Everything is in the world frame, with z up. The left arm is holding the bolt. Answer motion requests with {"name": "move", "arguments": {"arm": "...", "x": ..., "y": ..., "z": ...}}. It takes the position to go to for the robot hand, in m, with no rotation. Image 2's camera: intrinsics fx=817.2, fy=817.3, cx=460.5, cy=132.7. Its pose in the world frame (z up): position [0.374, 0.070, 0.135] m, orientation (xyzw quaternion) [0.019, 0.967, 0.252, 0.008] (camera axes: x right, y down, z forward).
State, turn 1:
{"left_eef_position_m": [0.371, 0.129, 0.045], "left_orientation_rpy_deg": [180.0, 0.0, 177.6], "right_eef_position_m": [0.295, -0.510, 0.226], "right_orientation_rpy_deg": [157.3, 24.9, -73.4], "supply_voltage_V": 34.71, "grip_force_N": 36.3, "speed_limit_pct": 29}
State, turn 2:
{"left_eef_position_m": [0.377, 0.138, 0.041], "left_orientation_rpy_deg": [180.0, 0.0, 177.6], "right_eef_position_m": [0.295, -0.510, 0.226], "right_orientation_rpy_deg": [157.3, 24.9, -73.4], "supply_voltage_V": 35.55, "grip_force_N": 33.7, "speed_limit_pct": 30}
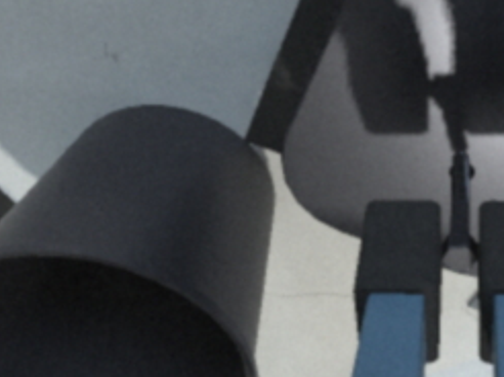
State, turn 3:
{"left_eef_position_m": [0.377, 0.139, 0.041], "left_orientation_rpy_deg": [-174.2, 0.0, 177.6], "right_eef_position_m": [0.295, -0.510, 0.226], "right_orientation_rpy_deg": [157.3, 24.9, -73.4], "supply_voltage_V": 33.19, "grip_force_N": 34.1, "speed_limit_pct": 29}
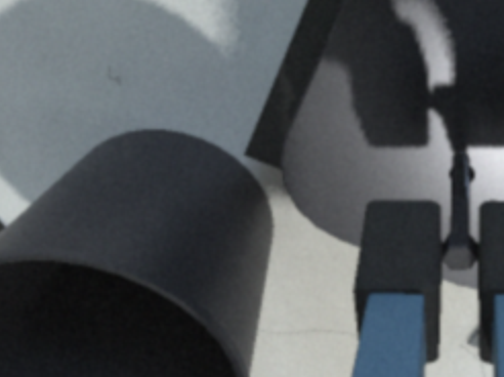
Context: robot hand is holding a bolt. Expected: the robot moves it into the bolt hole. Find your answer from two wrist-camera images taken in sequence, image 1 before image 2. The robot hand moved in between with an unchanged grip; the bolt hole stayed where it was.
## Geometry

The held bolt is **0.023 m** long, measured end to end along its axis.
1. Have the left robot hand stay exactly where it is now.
{"name": "move", "arguments": {"arm": "left", "x": 0.377, "y": 0.139, "z": 0.041}}

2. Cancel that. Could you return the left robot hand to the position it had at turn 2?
{"name": "move", "arguments": {"arm": "left", "x": 0.377, "y": 0.138, "z": 0.041}}

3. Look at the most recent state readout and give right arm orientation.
[157.3, 24.9, -73.4]
